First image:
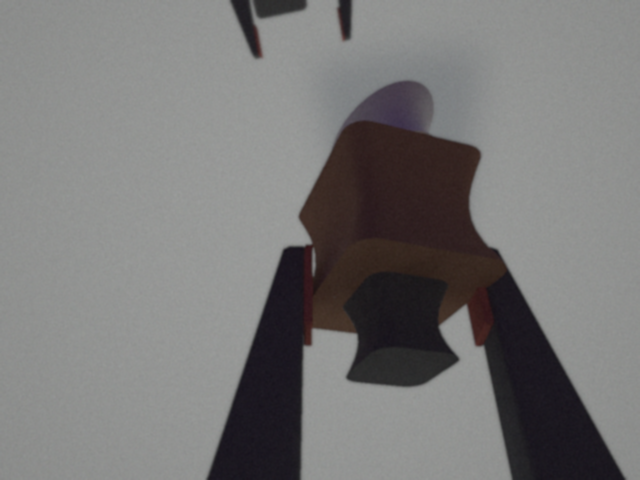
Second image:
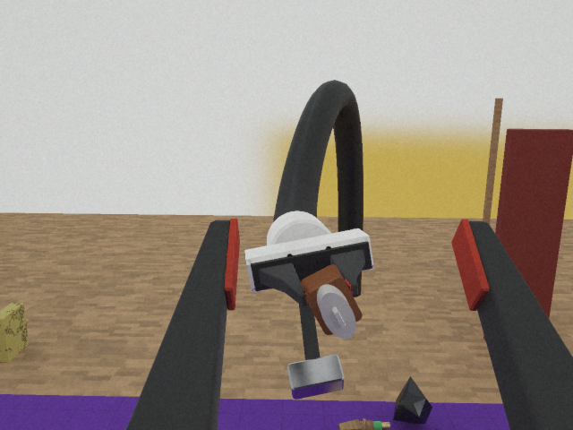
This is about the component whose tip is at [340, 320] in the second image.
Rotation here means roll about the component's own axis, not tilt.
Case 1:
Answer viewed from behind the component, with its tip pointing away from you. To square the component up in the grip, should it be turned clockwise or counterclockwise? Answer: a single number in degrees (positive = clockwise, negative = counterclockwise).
-18
